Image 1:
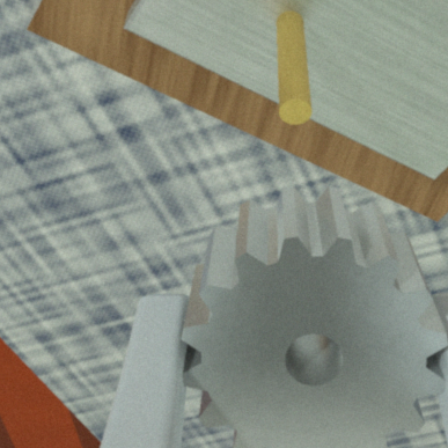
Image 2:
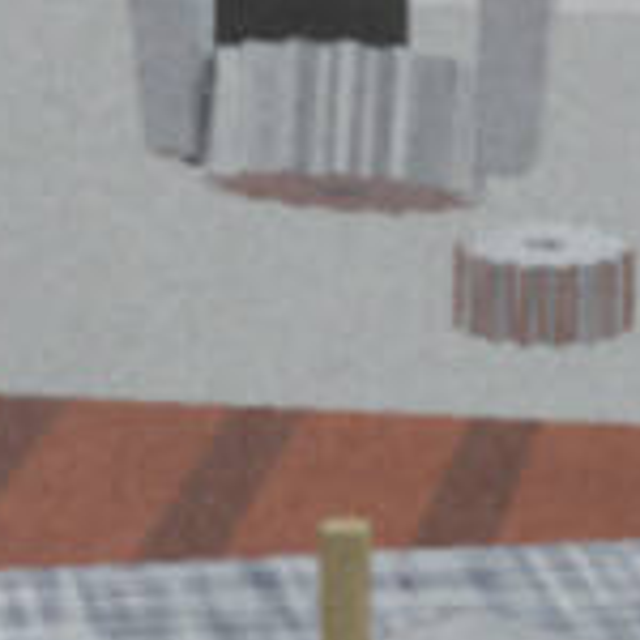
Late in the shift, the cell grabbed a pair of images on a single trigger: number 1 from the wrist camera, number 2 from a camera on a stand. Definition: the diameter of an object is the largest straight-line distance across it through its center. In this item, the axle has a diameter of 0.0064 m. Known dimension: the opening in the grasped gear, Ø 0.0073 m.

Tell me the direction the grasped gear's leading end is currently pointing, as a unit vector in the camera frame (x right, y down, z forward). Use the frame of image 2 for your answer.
[-0.06, 1.00, 0.04]
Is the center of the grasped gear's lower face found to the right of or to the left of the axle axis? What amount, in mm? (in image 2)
right, 0.1 mm
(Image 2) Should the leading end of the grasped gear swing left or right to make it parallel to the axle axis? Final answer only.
right
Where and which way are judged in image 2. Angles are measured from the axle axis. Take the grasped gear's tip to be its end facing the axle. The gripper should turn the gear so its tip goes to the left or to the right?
So the tip goes to the right.
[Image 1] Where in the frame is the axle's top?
(295, 112)
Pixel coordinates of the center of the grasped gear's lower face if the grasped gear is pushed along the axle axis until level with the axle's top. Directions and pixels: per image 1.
(295, 111)
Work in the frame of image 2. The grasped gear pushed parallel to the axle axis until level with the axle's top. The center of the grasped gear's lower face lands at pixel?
(345, 525)
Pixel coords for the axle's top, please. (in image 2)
(344, 525)
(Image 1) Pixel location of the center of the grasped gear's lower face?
(307, 293)
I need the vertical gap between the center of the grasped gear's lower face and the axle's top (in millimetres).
41.3 mm
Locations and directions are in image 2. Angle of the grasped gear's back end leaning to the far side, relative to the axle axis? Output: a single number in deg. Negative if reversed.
21
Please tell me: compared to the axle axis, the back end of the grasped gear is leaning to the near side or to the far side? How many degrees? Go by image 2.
far side, 21°
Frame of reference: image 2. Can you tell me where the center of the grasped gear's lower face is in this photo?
(343, 193)
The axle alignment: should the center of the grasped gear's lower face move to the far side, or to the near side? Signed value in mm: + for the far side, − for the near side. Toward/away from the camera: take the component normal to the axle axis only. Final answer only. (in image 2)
-0.1
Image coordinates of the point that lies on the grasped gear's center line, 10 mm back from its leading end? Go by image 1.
(311, 335)
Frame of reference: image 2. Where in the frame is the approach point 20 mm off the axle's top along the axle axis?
(343, 367)
